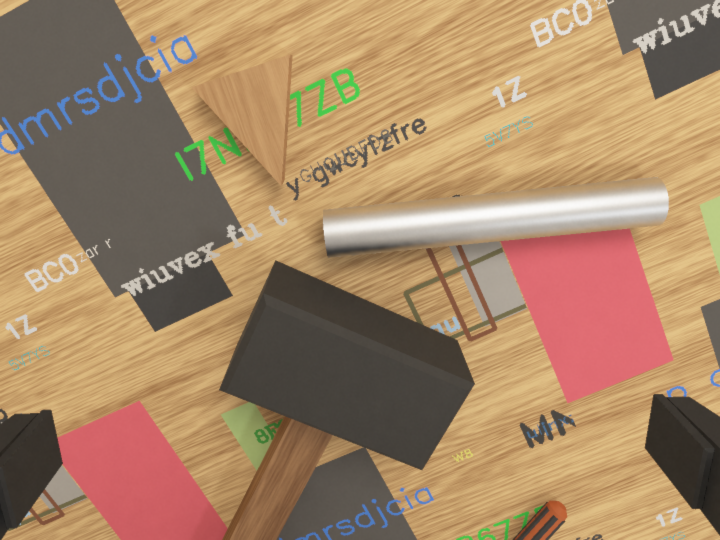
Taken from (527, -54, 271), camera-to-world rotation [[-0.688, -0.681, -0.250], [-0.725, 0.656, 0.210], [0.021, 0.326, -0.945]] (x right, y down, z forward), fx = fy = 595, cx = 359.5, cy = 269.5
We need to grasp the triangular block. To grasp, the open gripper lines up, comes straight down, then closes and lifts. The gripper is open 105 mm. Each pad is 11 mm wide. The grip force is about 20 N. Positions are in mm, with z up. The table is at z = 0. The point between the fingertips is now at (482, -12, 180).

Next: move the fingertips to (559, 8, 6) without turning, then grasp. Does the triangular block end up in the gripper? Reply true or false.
true

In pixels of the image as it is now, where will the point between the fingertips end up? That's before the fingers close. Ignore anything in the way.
(191, 111)

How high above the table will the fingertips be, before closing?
6 mm

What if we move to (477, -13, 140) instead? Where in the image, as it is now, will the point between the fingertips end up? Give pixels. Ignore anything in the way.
(367, 345)

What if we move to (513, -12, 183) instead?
(222, 319)

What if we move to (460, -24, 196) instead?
(509, 529)

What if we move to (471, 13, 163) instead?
(305, 482)

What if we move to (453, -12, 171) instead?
(451, 489)

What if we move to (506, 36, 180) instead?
(75, 503)

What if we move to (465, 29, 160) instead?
(275, 529)

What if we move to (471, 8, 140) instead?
(324, 412)
